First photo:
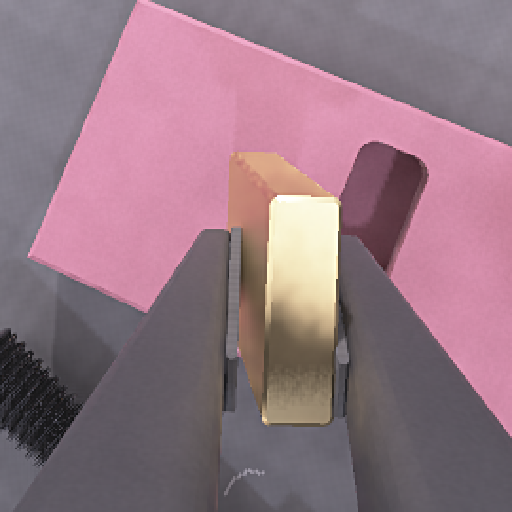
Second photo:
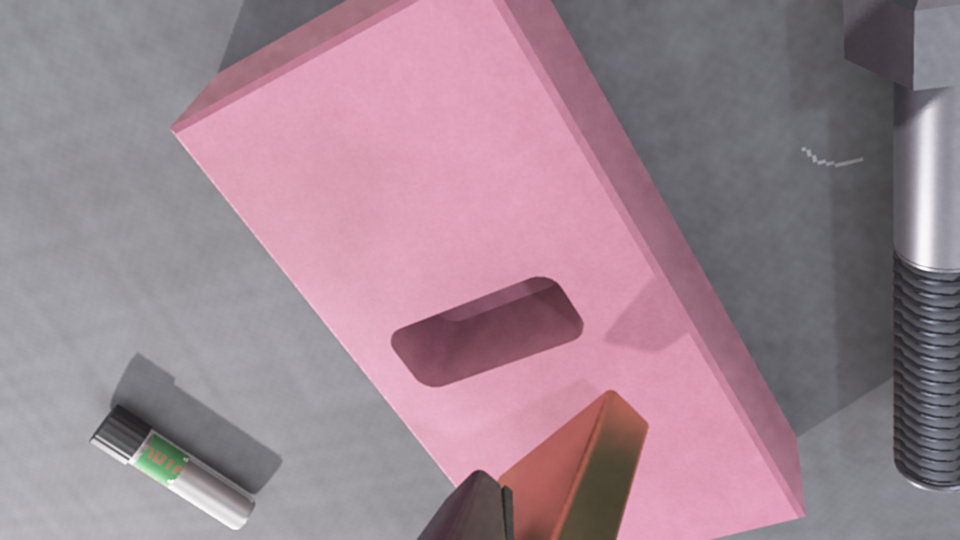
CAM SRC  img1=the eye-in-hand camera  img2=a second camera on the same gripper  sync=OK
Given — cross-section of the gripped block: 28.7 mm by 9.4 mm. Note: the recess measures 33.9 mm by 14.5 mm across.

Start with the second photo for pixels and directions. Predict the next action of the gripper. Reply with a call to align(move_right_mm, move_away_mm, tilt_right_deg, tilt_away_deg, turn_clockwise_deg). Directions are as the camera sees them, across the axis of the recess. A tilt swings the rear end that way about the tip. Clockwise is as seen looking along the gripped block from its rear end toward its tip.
align(-18.2, -11.4, 9, 12, 20)
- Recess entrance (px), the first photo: (367, 229)
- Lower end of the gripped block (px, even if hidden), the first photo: (251, 228)
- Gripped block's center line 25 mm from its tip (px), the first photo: (269, 257)
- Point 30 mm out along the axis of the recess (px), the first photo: (367, 245)
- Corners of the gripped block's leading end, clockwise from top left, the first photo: (233, 153), (276, 155), (269, 304), (226, 303)
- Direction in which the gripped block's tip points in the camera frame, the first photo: [-0.10, 0.05, 0.99]
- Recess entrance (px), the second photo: (484, 334)
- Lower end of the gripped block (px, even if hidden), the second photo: (571, 452)
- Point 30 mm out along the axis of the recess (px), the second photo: (451, 462)
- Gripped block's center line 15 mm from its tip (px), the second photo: (551, 503)
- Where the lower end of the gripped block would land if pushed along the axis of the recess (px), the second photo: (578, 403)
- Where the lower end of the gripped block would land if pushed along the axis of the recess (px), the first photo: (258, 223)
